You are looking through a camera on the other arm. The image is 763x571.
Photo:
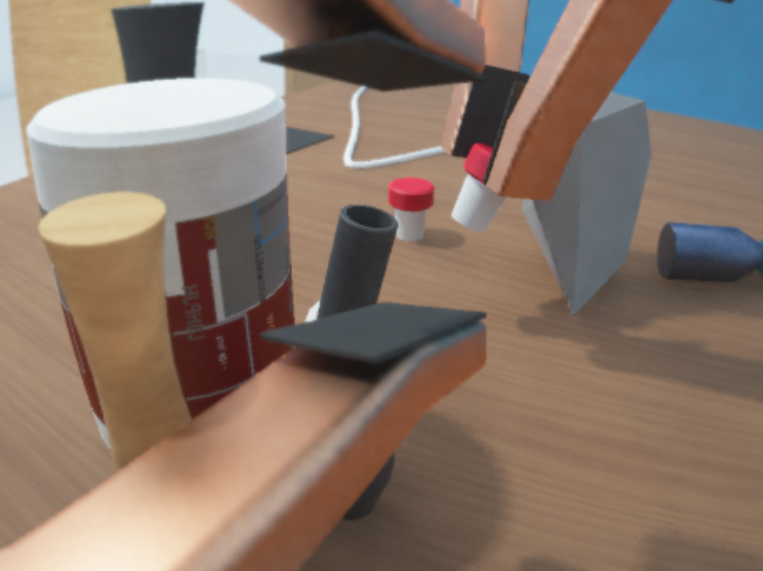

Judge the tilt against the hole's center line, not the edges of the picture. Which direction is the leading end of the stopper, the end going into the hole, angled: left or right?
left
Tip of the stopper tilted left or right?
Left
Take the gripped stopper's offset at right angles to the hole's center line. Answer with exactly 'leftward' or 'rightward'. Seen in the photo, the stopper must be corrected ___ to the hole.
leftward
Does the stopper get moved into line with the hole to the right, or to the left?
left
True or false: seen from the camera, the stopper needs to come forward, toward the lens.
True
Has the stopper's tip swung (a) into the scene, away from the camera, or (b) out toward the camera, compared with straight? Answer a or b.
b
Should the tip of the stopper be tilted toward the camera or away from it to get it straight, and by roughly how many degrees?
Away from the camera, 7°
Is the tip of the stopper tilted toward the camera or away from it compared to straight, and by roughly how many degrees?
Toward the camera, 7°
